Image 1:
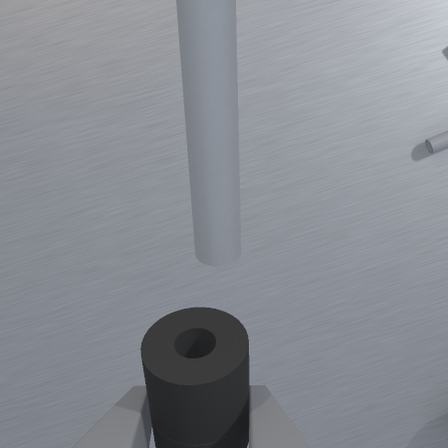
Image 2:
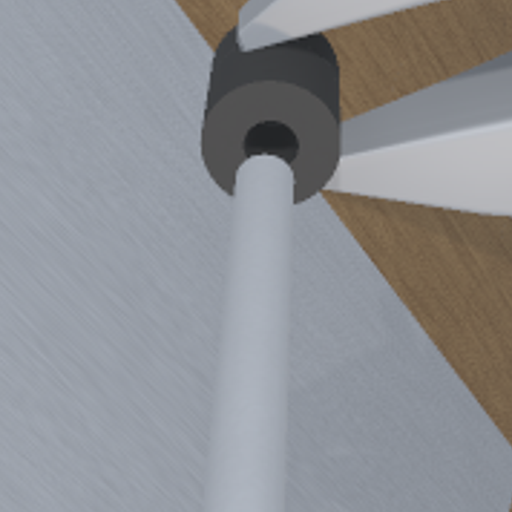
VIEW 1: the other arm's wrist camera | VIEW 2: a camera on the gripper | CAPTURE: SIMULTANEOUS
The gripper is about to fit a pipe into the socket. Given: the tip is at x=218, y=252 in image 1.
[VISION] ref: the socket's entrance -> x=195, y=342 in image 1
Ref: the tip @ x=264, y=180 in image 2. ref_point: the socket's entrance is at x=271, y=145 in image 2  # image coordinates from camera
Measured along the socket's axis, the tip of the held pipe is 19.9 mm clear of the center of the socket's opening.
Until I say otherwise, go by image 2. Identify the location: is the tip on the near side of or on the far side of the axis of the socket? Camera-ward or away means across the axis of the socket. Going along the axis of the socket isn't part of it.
Near side

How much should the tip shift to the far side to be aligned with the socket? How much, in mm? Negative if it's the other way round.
5.1

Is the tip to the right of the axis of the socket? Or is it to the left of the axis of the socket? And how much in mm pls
0.5 mm left

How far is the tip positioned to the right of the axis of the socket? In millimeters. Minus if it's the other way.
-0.5
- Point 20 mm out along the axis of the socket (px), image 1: x=187, y=246
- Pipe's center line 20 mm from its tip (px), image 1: x=212, y=127
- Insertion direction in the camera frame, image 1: [0.01, 0.86, 0.50]
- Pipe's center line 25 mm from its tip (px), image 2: x=257, y=290
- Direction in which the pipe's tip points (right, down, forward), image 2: [-0.02, -0.51, 0.86]
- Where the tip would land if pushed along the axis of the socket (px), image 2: x=269, y=110
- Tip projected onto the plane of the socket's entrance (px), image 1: x=222, y=349
